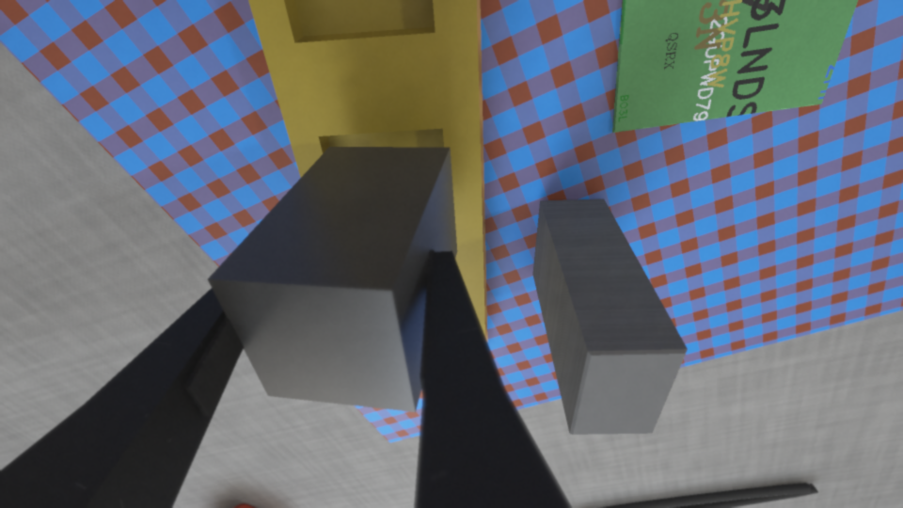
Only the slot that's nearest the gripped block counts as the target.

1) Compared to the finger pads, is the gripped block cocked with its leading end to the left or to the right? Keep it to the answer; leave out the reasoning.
Right
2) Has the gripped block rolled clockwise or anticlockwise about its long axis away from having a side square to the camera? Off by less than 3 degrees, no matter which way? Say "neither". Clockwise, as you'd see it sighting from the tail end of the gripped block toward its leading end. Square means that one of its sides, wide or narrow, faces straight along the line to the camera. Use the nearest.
Anticlockwise
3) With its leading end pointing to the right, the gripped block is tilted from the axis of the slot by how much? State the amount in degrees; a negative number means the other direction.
9
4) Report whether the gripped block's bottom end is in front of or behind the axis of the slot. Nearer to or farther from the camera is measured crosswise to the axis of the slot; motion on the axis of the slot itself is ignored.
In front
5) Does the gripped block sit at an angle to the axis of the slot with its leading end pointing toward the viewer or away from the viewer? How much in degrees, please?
Toward, 4 degrees
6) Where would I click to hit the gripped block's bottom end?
(397, 201)
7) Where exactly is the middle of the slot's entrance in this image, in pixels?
(389, 188)
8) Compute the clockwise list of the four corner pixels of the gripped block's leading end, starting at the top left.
(329, 146), (450, 147), (457, 251), (353, 246)
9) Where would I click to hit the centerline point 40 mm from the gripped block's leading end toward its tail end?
(339, 313)
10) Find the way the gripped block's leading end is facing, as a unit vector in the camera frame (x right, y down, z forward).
[0.17, -0.61, 0.77]
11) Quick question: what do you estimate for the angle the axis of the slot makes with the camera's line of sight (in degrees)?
29 degrees
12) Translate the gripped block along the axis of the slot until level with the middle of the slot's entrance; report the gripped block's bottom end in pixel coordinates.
(401, 181)
